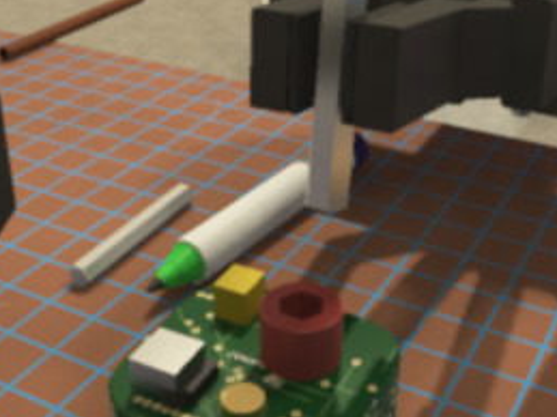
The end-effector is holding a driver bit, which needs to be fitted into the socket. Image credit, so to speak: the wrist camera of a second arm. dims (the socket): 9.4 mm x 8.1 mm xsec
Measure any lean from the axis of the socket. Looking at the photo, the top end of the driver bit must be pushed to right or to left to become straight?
left
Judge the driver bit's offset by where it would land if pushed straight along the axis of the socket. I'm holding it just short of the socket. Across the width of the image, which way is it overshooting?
To the right.
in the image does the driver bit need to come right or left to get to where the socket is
left
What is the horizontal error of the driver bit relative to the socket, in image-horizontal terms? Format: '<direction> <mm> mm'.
right 4.4 mm
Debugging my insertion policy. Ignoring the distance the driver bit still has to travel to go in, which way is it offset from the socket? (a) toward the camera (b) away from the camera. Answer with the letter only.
b
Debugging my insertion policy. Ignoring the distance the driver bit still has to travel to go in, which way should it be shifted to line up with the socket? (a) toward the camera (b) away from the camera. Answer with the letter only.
a
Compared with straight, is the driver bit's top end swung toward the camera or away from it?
The top end is swung away from the camera.
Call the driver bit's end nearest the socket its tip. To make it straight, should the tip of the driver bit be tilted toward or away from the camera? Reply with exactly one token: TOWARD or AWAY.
AWAY
